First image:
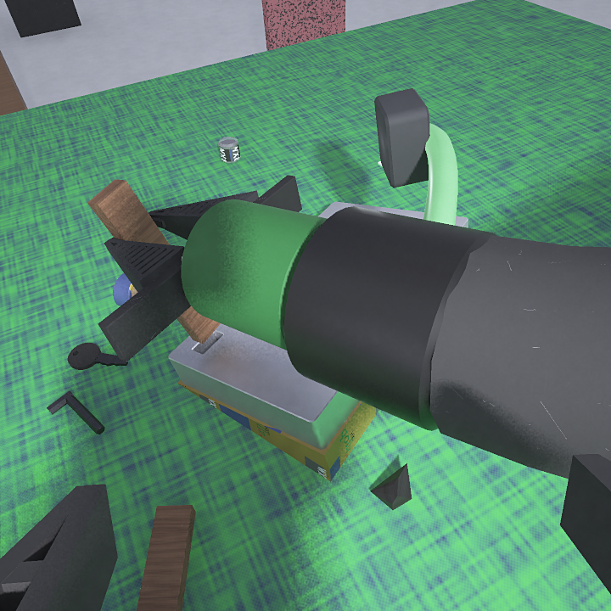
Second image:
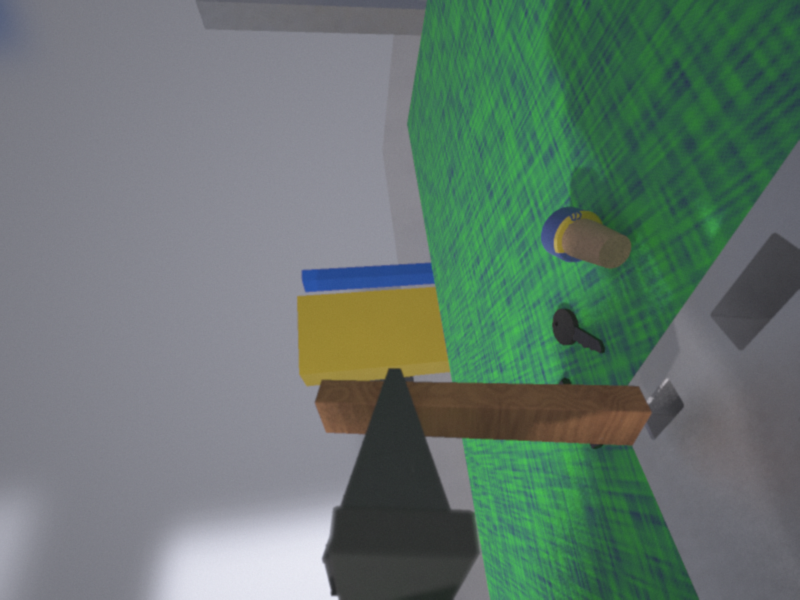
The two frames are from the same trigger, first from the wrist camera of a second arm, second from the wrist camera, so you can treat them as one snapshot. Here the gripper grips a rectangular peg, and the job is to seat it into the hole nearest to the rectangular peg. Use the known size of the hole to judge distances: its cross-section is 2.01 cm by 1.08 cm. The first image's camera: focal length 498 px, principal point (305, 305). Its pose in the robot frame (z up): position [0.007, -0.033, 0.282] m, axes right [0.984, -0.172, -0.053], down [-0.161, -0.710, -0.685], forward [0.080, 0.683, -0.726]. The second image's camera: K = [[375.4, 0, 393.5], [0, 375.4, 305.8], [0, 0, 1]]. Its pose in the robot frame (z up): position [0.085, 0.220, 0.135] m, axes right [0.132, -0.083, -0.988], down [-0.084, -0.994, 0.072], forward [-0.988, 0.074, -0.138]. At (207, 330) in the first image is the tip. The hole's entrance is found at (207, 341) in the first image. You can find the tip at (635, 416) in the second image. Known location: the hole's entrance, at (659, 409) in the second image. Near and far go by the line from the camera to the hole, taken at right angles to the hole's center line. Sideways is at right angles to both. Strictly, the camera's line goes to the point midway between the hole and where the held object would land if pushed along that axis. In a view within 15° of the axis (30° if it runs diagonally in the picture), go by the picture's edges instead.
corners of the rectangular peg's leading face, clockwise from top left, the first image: (211, 317), (222, 321), (203, 344), (192, 340)
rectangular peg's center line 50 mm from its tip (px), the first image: (167, 275)
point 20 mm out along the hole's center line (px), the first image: (196, 319)
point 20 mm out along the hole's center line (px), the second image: (601, 404)
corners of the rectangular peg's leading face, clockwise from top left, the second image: (638, 384), (651, 412), (632, 446), (621, 419)
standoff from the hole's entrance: 10.4 mm
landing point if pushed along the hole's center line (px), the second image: (667, 418)
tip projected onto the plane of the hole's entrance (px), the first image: (213, 342)

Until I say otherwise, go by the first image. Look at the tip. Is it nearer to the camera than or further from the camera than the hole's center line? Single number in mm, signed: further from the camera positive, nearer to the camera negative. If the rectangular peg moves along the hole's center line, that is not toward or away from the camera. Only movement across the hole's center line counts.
-3.4

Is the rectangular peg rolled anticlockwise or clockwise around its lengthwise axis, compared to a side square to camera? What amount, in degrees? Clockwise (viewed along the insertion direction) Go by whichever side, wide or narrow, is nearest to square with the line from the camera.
anticlockwise, 23 deg

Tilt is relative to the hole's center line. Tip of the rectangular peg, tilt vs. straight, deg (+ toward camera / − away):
-2°

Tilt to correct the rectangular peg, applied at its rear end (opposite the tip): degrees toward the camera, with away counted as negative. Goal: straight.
-2°

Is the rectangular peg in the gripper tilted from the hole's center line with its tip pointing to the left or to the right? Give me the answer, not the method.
right

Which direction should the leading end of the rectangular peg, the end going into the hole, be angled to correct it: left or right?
left

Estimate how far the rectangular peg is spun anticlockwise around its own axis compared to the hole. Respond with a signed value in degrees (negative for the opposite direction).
0

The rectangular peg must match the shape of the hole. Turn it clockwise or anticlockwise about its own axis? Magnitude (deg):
0 deg

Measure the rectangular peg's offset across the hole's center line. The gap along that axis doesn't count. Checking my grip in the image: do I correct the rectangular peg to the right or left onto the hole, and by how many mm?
Left, 2.9 mm

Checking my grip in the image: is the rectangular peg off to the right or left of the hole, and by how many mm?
Right, 2.9 mm

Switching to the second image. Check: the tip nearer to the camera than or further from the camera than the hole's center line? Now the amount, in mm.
nearer, 3.4 mm

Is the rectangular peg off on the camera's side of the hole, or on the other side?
the camera's side

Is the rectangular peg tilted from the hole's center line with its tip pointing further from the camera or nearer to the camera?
nearer
